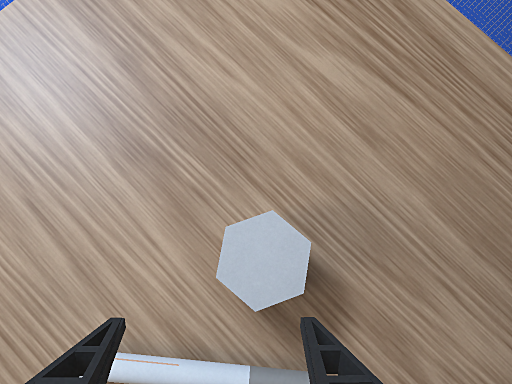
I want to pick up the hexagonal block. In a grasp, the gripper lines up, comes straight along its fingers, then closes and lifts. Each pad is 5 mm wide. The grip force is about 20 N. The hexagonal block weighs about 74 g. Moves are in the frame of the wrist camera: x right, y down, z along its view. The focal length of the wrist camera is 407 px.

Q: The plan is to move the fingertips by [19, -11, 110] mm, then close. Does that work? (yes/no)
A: yes

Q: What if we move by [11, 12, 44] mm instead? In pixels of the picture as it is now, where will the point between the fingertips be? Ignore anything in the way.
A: [247, 318]

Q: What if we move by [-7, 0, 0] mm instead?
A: [193, 322]

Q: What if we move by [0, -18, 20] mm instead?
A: [218, 261]

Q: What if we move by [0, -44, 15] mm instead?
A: [217, 198]
